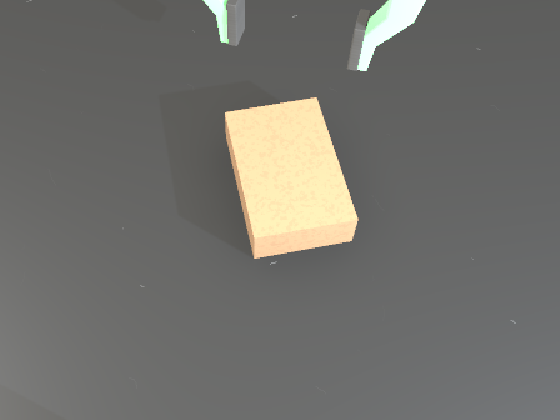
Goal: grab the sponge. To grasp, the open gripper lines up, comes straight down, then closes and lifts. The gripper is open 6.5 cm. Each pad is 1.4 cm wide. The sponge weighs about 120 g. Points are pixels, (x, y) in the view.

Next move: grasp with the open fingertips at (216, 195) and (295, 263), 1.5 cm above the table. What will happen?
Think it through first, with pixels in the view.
Way in: clear.
The fingers overlap it by 1.1 cm from their tips.
They meet a corner or a slope.
That's too steep for friction to hold.
Answer: It slips out as the fingers close.
